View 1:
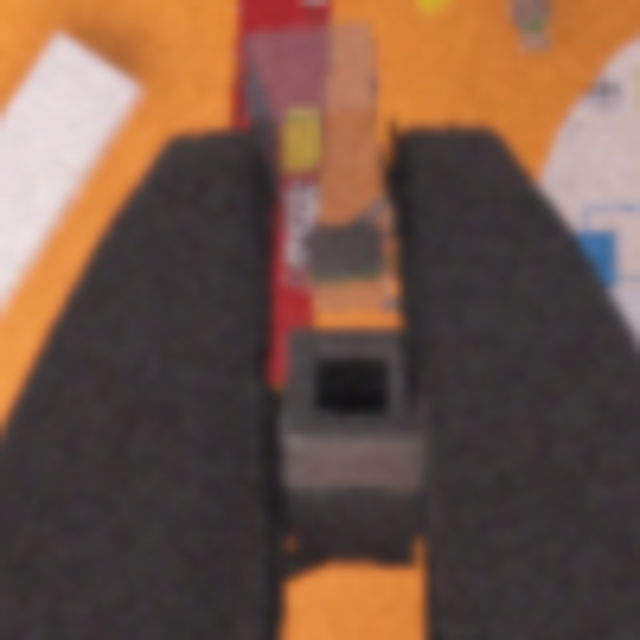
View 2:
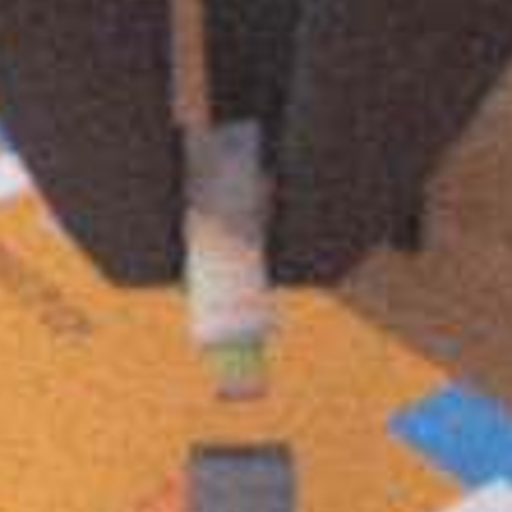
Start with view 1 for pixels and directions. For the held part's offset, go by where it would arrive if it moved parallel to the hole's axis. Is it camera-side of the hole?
No.

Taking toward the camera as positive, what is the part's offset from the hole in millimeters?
-5.6 mm

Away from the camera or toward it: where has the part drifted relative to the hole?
Away from it

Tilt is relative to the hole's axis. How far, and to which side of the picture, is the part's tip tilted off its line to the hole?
5.3° to the right

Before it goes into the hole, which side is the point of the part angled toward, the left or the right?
It's angled toward the right.
